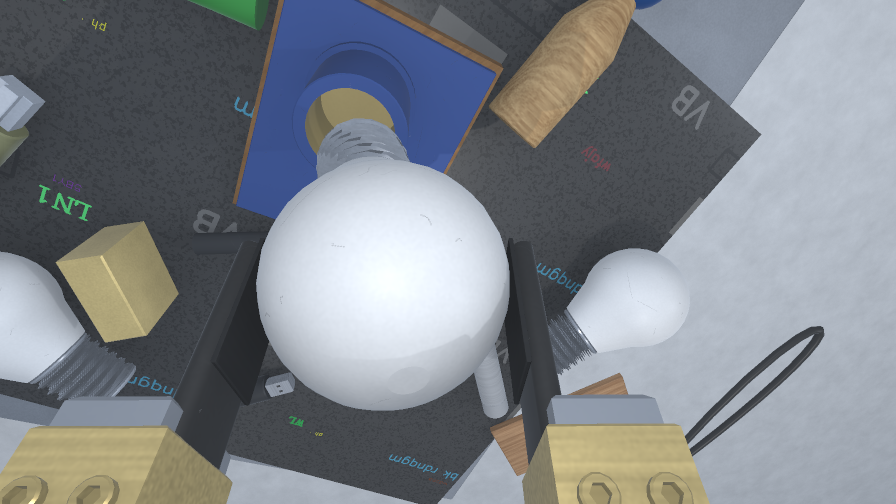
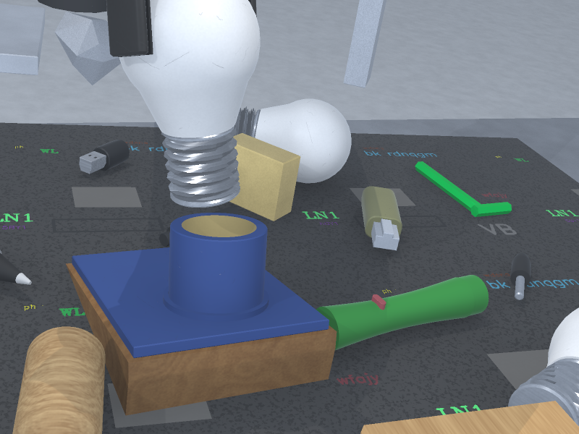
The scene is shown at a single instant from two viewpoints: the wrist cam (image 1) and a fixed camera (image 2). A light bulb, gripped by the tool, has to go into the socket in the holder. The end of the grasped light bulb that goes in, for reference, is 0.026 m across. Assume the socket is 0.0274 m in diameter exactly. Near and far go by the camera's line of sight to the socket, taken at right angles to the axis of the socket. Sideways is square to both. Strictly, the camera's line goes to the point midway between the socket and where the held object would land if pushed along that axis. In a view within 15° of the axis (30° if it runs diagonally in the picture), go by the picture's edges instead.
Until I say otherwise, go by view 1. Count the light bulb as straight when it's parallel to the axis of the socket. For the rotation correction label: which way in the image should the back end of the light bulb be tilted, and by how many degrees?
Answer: Left, 11°

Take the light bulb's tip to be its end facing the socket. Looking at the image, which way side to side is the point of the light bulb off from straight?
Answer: Left

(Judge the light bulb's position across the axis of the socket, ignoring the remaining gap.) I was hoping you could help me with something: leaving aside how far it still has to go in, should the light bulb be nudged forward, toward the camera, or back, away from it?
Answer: forward

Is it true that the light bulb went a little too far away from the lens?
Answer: Yes

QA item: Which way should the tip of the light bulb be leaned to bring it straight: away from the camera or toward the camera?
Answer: The tip should be leaned 5° toward the camera.

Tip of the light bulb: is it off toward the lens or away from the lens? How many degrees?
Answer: Away from the lens, 5°
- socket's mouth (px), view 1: x=350, y=133
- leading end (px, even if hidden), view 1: x=362, y=159
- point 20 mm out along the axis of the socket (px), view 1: x=340, y=162
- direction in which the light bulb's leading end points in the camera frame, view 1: [-0.24, -0.59, 0.77]
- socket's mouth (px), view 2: x=219, y=225
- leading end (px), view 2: x=205, y=193
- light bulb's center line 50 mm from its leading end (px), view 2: x=190, y=56
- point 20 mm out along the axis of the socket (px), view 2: x=221, y=172
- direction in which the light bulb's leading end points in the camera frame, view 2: [0.05, 0.90, 0.42]
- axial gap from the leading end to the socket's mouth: 12 mm
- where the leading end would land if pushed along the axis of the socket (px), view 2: x=204, y=226
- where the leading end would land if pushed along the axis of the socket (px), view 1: x=366, y=142

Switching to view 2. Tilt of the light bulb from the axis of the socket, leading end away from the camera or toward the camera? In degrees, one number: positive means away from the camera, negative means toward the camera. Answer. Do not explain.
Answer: 9
